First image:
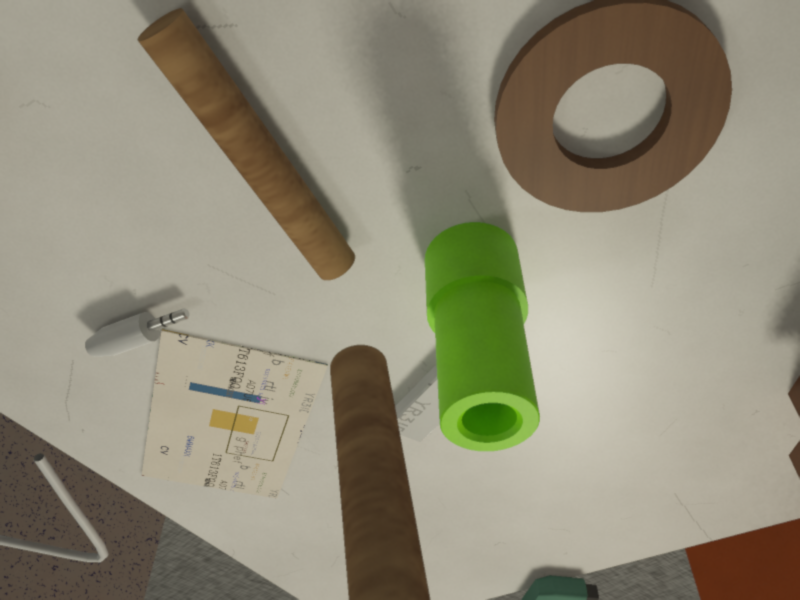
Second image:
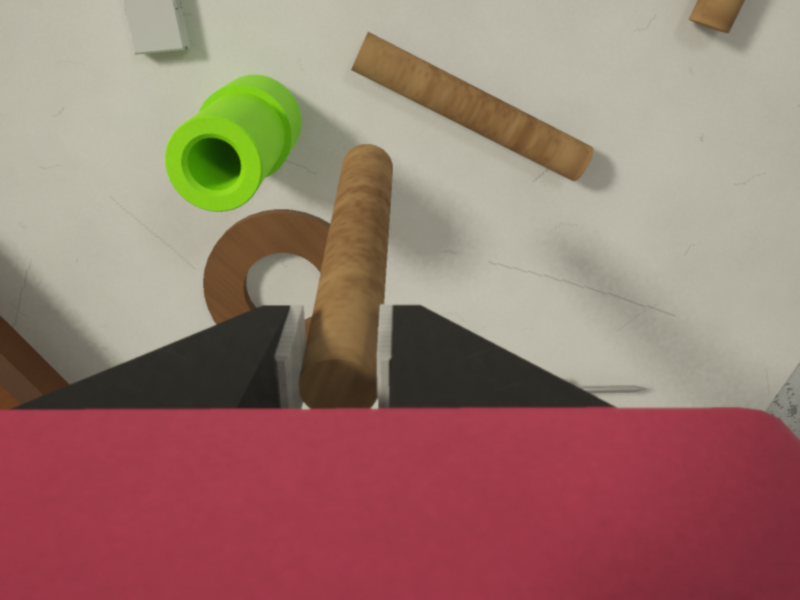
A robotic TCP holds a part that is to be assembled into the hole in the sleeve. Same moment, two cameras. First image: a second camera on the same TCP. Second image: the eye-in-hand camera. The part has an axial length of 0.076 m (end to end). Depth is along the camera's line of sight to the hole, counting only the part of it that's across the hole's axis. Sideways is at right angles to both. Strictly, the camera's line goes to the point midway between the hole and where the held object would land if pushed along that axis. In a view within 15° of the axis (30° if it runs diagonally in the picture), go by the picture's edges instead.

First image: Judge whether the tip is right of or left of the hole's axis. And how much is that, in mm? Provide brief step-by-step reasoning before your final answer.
Tip at (358, 367), hole at (489, 423)
Gap along the axis ≈ 2.5 mm
Pushed straight in, it lands at (359, 358)
Its miss has a component of 127.9 px left
Scale that way ≈ 4.55 px/mm
Offset = 127.9 / 4.55 = 28.1 mm
=> 28.1 mm left
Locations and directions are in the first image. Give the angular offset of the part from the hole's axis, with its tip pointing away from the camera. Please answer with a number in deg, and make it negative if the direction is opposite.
8
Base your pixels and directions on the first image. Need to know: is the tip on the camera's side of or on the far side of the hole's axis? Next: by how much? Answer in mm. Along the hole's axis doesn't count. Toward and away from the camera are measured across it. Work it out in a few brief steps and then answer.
The first image: tip at (358, 367), hole at (489, 423)
The second image: tip at (367, 167), hole at (213, 165)
Let g be the gap along the axis, d the offset away from the first image's camera, and s the offset to the right in the first image
s ≈ -28.1 mm
In the first image it looks -13.8 mm out along the axis: 0.8 g + 0.6 d + 0.06 s = -13.8
In the second image it looks 25.0 mm across the axis (right is positive): -1.0 d - 0.05 s = 25.0
Solving: g = 2.6 mm, d = -23.6 mm
=> 23.6 mm to the camera's side
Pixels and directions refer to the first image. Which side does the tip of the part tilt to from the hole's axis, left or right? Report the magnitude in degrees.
8° left
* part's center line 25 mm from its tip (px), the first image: (370, 457)
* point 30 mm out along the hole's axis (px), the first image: (503, 544)
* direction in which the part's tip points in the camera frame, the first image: [-0.13, -0.57, 0.81]
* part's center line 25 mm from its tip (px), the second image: (360, 220)
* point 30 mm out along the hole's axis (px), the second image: (177, 202)
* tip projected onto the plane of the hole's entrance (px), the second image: (368, 165)
